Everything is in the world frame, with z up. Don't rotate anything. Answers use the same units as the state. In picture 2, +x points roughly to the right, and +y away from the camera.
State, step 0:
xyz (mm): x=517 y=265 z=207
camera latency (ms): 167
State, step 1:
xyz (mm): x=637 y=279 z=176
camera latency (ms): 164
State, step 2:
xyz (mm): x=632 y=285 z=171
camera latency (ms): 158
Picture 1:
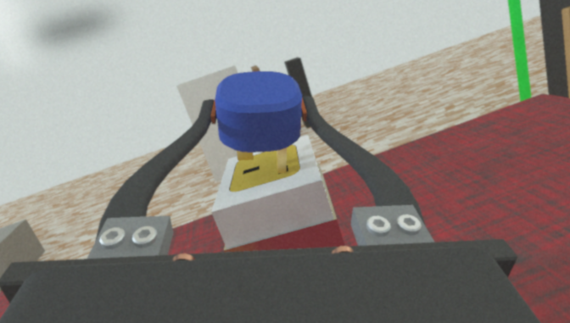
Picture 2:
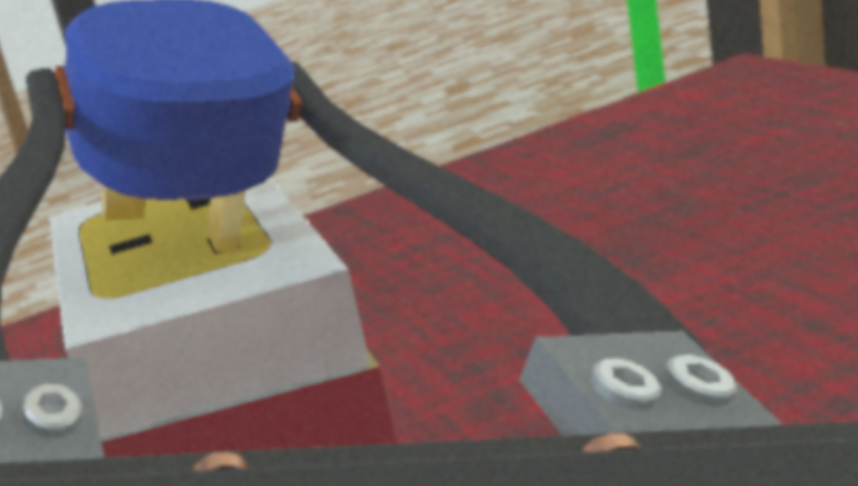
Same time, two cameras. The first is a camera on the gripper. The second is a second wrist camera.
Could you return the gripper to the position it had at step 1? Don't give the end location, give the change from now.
x=5 y=-6 z=5
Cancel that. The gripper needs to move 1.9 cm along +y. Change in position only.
x=0 y=19 z=0
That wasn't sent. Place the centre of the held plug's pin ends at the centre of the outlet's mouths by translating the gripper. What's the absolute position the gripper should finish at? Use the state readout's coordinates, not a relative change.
x=632 y=288 z=165
